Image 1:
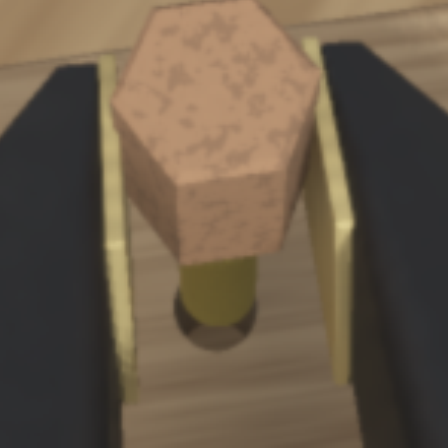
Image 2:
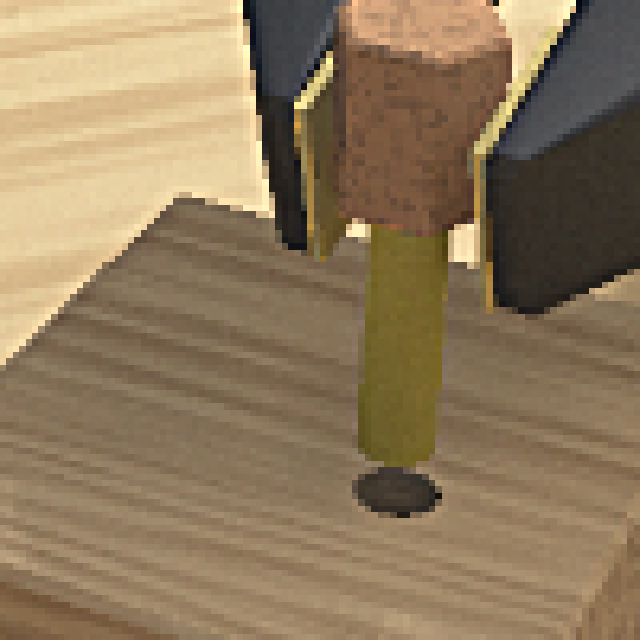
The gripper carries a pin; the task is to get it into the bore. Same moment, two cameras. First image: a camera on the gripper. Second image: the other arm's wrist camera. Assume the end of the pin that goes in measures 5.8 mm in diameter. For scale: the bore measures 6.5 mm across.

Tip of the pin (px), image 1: (218, 286)
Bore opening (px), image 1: (215, 306)
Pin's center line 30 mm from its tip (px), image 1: (216, 113)
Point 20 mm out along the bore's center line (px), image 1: (214, 204)
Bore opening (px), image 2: (396, 491)
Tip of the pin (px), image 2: (396, 445)
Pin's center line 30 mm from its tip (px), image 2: (420, 78)
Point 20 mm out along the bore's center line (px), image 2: (412, 256)
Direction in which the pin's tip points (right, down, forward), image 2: [0.00, 0.91, 0.41]
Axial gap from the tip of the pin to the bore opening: 4 mm
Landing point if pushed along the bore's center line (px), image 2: (393, 491)
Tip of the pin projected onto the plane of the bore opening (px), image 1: (218, 304)
